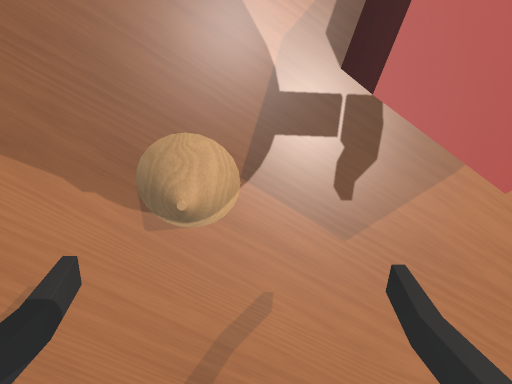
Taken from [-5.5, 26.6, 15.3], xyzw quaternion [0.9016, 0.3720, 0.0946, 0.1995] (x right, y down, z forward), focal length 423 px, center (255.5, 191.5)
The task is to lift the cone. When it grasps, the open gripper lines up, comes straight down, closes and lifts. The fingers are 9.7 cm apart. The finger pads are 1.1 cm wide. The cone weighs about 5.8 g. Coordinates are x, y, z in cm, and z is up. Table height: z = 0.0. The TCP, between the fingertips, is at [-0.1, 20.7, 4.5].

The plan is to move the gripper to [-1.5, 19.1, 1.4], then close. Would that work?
No.
